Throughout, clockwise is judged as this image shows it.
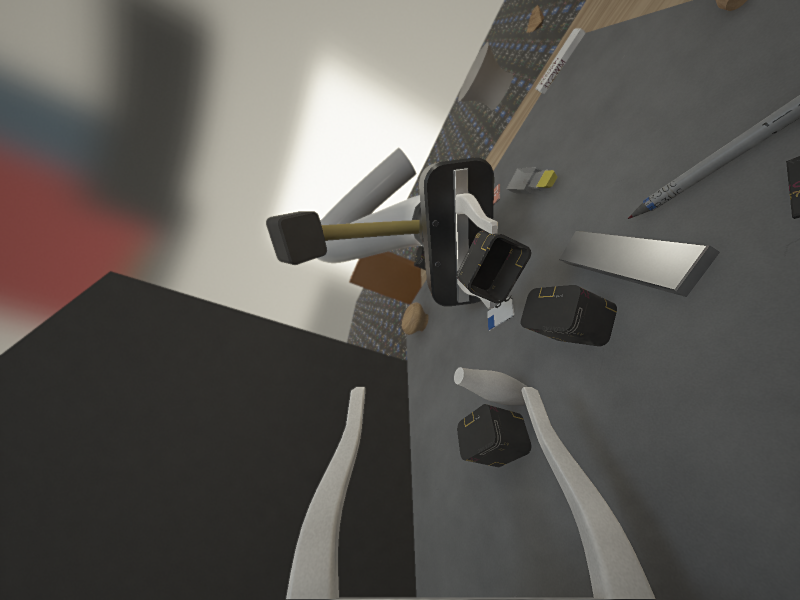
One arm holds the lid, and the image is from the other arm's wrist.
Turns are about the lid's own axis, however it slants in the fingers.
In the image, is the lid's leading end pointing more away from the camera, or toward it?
Toward

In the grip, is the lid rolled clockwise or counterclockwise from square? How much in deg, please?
Clockwise, 31°
